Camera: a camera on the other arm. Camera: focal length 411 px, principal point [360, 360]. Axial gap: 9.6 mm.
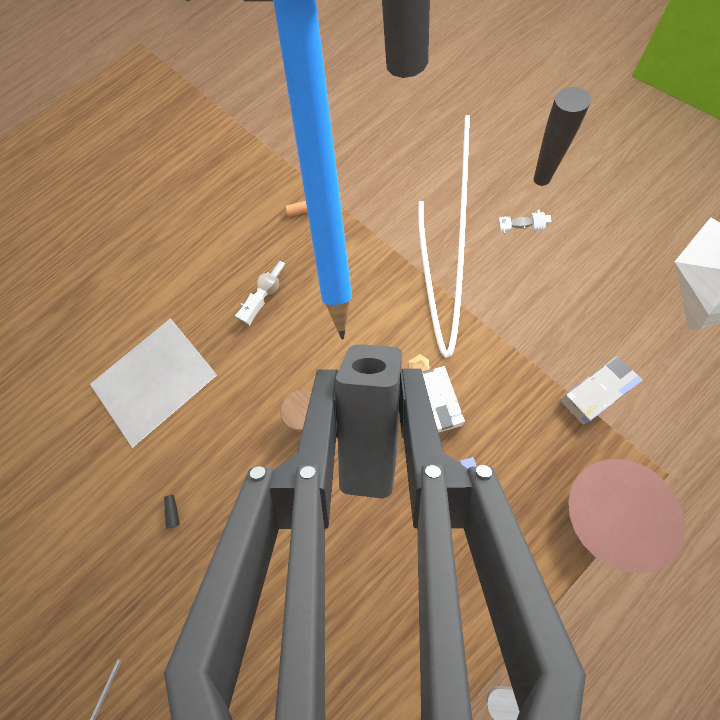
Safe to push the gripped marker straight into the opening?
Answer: Not yet. Tilt the gripped marker's back end 6° to the right and 4° further from the camera, pivoting on its leading end. Move the gripped marker 10 mm to the right and 5 mm nearer to the camera. Then push it straight in.
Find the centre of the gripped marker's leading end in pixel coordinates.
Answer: [342, 338]
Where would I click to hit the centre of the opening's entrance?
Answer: [368, 365]
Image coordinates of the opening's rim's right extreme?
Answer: [386, 365]
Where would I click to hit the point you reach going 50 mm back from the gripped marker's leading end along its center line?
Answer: [324, 208]
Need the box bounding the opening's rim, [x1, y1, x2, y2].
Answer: [351, 357, 386, 373]
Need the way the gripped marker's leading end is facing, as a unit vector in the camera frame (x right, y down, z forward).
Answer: [0.10, 0.86, 0.50]
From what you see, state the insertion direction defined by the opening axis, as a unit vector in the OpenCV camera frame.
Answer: [0.00, 0.89, 0.45]
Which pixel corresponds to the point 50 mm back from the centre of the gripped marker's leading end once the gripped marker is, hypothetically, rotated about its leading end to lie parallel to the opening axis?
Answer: [339, 206]
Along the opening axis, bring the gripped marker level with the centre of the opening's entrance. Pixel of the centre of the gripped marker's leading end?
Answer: [343, 360]
